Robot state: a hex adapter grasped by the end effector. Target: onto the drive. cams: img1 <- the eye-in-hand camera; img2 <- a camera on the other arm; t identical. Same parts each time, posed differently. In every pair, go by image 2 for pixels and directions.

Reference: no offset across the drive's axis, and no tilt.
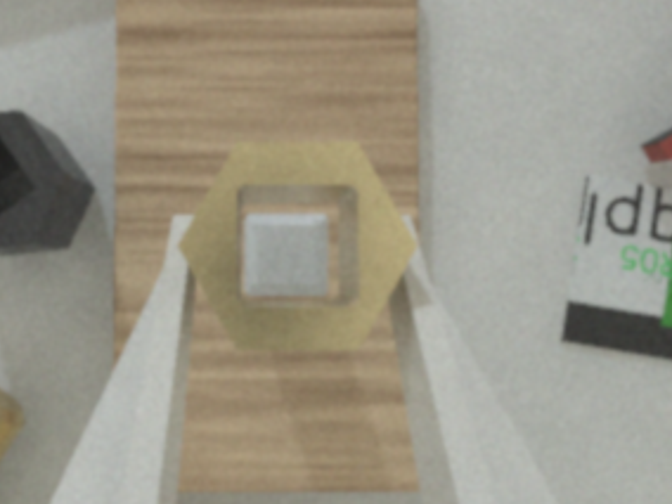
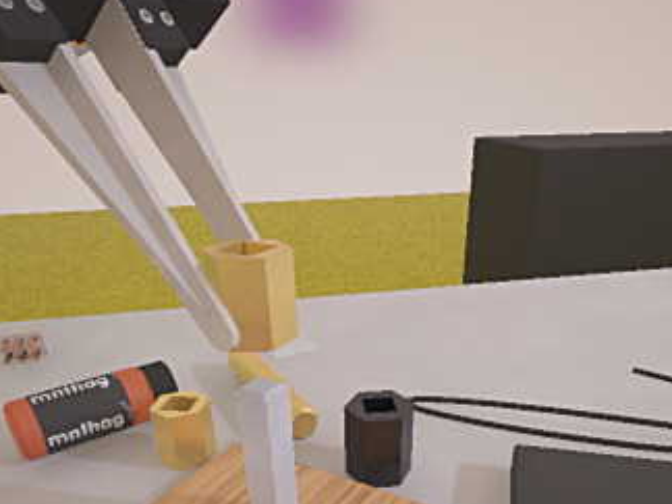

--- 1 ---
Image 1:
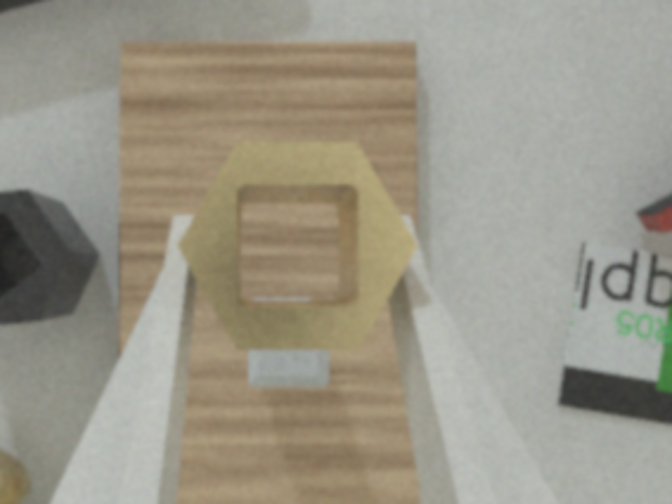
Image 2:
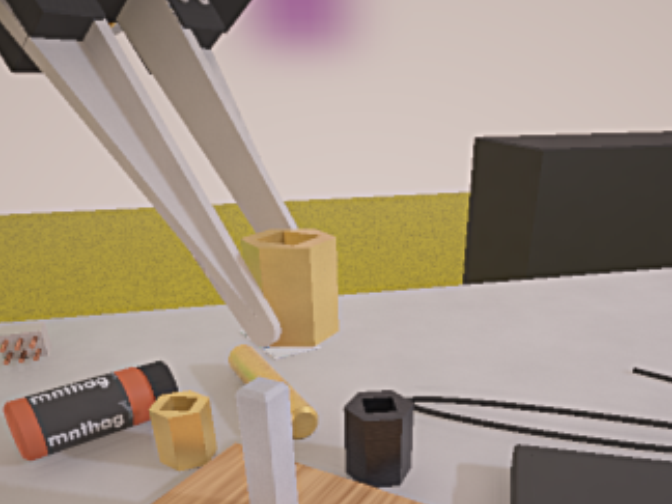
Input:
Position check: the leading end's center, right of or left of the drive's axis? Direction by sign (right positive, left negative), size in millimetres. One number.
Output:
+11.5
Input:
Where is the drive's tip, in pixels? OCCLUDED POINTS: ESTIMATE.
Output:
[261, 384]
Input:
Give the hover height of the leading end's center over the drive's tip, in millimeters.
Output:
20.2 mm

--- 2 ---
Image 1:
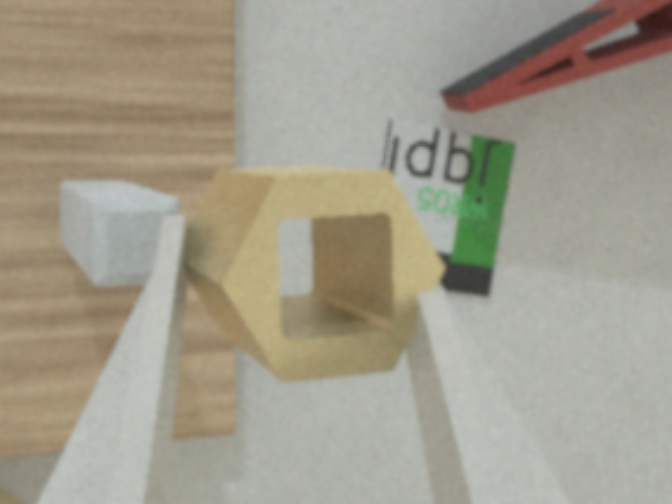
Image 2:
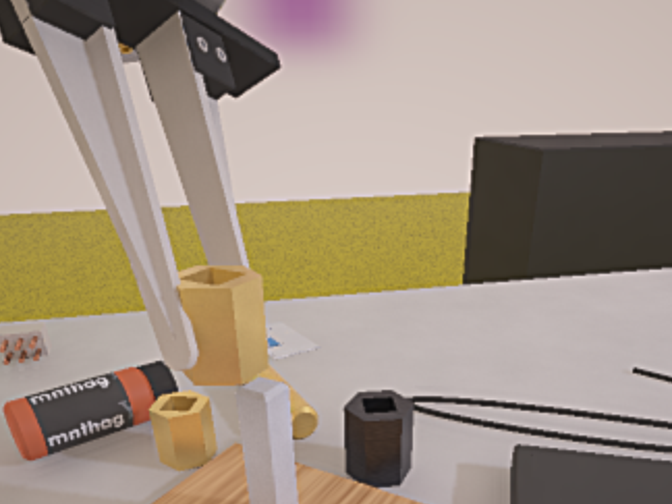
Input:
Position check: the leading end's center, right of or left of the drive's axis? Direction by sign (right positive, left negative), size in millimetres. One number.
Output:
-10.4
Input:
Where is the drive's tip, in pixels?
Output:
[261, 384]
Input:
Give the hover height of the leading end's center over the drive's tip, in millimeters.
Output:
11.9 mm
